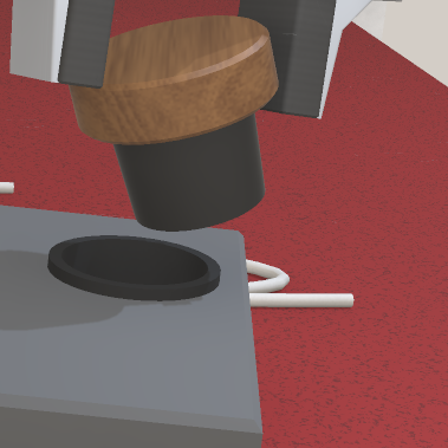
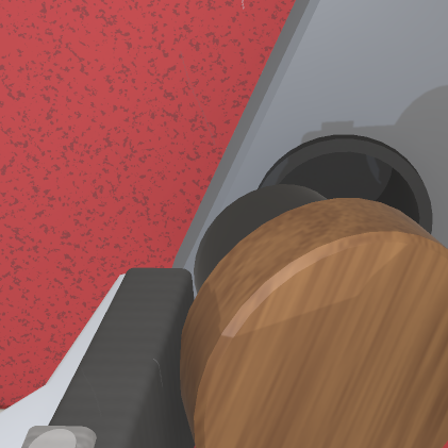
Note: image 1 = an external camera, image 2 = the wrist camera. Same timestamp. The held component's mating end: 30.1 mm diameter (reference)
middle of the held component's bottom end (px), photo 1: (199, 201)
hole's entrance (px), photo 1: (135, 260)
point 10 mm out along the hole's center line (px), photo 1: (139, 214)
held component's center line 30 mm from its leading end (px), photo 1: (170, 69)
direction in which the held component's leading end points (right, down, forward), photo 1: [0.19, 0.92, 0.34]
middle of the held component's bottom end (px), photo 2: (273, 259)
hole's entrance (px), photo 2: (342, 225)
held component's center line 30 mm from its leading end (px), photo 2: (343, 364)
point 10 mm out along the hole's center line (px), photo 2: (347, 250)
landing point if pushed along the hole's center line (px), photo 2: (274, 225)
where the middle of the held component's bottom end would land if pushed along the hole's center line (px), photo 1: (193, 259)

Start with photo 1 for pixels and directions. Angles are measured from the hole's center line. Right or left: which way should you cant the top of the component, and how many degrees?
Right, 18 degrees

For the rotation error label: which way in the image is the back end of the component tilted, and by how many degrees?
Left, 18°

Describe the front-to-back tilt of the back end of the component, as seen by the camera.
Leaning toward the camera

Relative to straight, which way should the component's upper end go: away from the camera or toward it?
Its upper end should go away from the camera.

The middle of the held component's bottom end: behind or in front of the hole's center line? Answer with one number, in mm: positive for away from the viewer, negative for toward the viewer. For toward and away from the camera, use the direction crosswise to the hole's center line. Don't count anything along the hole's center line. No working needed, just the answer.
+5

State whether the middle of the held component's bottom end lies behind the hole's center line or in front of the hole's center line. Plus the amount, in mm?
behind, 5 mm
